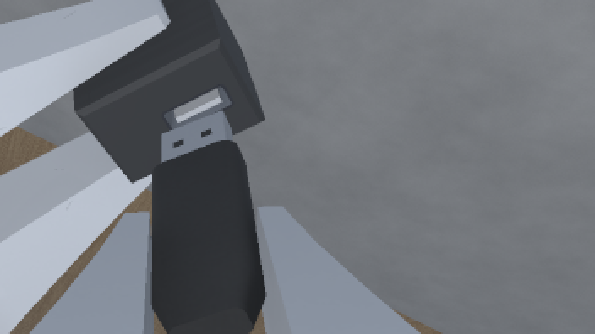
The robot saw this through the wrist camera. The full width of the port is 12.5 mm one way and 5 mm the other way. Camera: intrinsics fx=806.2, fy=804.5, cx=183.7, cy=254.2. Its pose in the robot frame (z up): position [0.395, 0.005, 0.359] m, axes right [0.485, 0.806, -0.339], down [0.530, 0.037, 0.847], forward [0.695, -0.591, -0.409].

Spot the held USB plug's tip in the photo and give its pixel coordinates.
(196, 131)
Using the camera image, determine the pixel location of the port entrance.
(197, 109)
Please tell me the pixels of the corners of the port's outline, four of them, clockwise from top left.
(162, 114), (221, 85), (232, 104), (174, 131)
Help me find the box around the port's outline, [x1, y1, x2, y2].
[162, 85, 232, 131]
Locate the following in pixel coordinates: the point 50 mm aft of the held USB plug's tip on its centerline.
(210, 327)
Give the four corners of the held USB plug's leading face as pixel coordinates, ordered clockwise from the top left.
(160, 133), (222, 109), (231, 129), (170, 152)
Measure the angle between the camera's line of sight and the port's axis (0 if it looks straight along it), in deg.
39°
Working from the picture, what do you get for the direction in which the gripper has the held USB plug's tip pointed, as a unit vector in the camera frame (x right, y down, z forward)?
[-0.03, -0.64, 0.77]
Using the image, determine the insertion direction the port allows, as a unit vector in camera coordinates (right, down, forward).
[-0.14, -0.74, 0.66]
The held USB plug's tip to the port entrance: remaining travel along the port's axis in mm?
10.6 mm
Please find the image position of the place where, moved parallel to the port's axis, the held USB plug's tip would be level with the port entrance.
(187, 95)
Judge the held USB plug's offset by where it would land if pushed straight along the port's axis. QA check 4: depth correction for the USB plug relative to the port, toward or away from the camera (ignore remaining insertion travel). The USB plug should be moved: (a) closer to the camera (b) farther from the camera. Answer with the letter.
b
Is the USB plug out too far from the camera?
No
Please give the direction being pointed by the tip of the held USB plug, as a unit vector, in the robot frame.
[0.18, -0.50, -0.85]
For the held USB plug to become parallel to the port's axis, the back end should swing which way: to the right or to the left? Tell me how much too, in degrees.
Right, 5°
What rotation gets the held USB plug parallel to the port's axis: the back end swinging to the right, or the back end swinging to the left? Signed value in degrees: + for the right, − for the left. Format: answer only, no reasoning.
5
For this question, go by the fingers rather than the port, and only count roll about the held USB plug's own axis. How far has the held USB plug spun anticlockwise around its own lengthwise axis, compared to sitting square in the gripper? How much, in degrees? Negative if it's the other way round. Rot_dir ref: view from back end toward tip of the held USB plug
22
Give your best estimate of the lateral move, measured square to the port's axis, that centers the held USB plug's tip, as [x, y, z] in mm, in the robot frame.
[3.9, 0.0, 0.0]
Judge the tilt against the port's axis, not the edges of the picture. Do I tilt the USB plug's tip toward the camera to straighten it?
Yes.
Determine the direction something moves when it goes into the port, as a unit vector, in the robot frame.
[0.00, -0.53, -0.85]
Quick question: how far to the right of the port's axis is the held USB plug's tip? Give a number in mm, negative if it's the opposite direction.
-1.2
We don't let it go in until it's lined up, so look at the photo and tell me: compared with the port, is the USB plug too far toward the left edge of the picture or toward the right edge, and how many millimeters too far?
Toward the left edge, 1.2 mm
